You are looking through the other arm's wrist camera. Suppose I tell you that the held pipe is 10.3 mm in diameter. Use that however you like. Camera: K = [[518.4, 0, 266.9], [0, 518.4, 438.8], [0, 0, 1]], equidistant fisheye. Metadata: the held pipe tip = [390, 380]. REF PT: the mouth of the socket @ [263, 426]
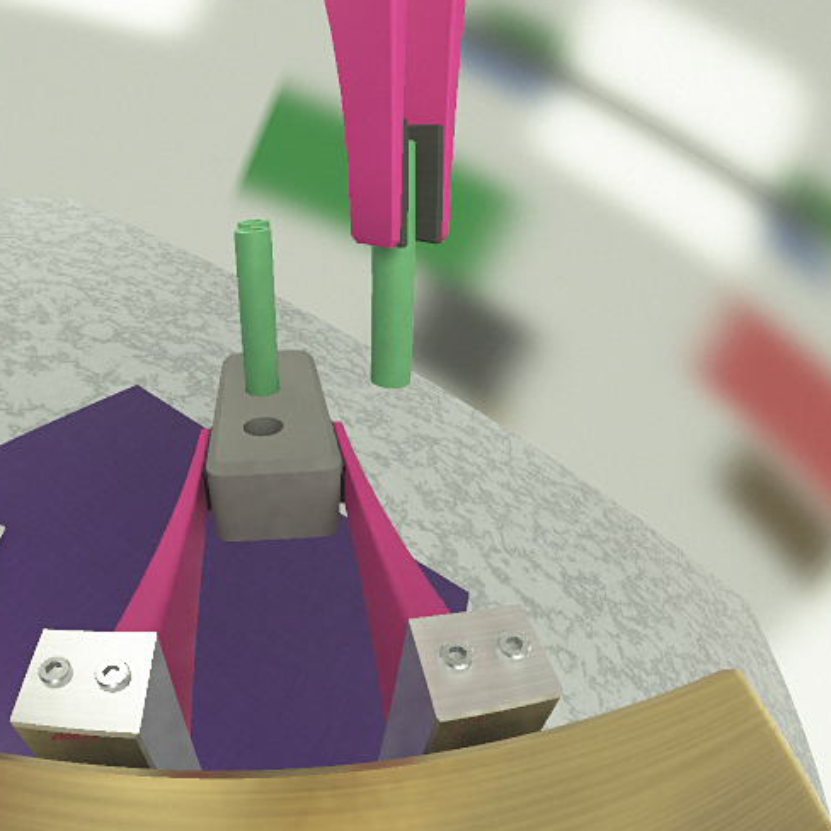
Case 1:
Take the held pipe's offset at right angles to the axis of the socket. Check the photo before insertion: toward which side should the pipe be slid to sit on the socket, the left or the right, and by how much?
The left, 33 mm
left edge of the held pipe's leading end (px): [370, 380]
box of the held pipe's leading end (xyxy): [370, 372, 410, 388]
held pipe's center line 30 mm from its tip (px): [393, 263]
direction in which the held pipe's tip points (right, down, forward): [0.06, 0.86, 0.50]
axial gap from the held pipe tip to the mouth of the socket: 12 mm
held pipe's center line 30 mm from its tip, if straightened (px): [394, 263]
